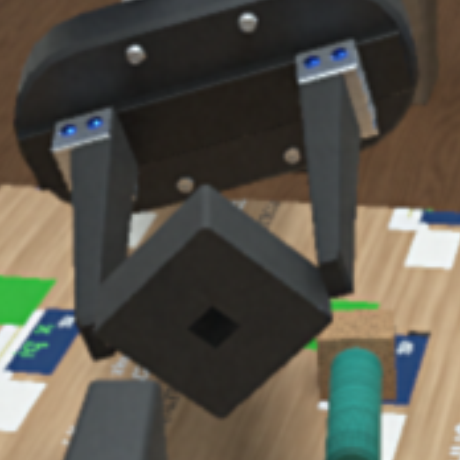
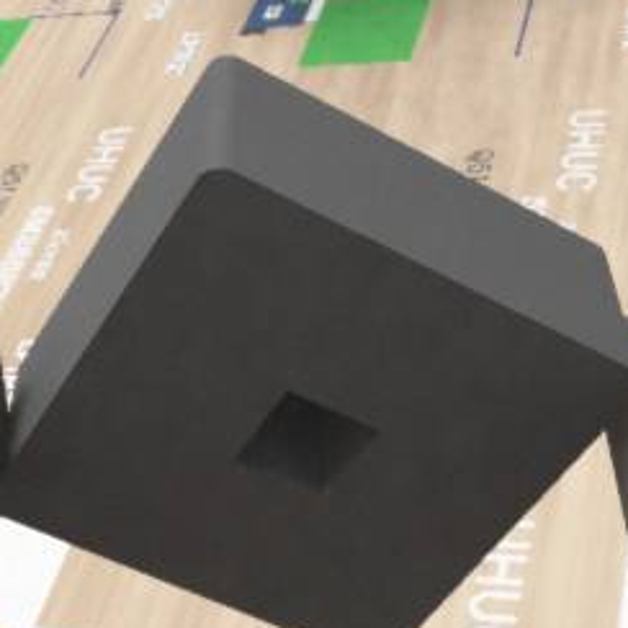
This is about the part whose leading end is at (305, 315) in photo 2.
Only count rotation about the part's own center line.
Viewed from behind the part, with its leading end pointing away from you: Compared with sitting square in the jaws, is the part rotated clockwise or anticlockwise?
Clockwise
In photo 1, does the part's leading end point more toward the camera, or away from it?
Toward
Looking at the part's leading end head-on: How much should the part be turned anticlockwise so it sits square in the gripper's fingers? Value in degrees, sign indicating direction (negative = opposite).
-31
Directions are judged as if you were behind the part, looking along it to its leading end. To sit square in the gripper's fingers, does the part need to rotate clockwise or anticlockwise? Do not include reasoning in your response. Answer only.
Anticlockwise
